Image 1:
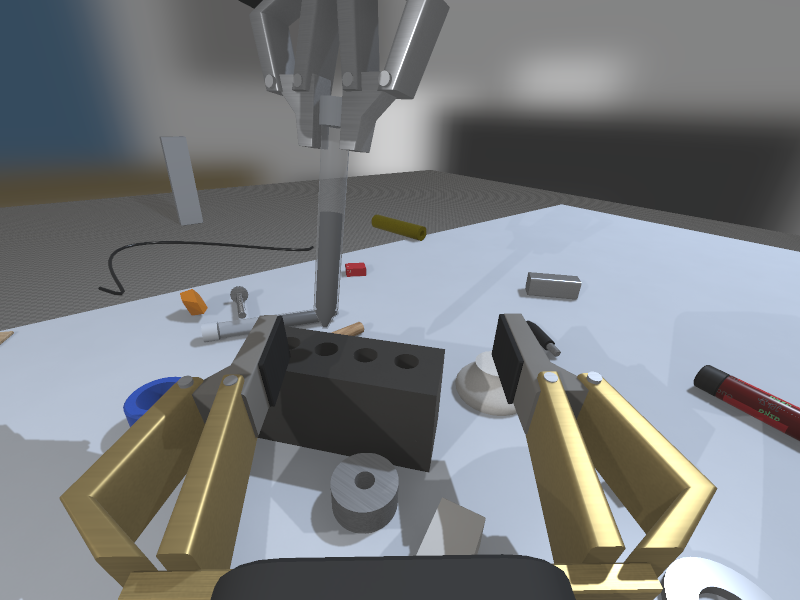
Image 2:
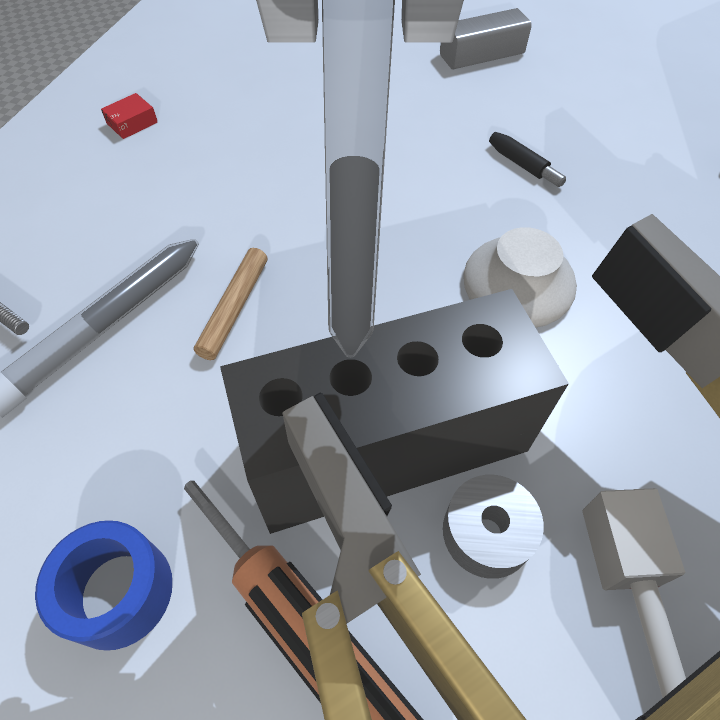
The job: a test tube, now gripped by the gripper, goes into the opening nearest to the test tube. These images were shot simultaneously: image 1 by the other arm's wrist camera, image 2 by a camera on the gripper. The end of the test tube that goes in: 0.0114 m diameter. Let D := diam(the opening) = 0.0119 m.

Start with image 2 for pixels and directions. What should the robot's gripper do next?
Tilt the test tube's top 8 degrees toward the viewer, pivoting on its tip. Then guide it straight in.
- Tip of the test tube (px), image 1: [324, 327]
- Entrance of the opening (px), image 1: [326, 349]
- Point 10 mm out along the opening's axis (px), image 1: [325, 331]
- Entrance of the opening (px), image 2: [350, 377]
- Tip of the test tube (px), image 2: [350, 353]
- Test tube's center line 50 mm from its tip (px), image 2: [354, 187]
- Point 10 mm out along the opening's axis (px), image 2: [350, 357]
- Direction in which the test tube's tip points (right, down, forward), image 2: [-0.03, 0.65, 0.76]
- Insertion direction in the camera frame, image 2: [-0.01, 0.54, 0.84]
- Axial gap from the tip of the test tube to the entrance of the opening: 1.21 cm
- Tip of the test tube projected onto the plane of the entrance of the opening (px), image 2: [350, 377]
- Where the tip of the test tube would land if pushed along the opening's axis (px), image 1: [326, 349]
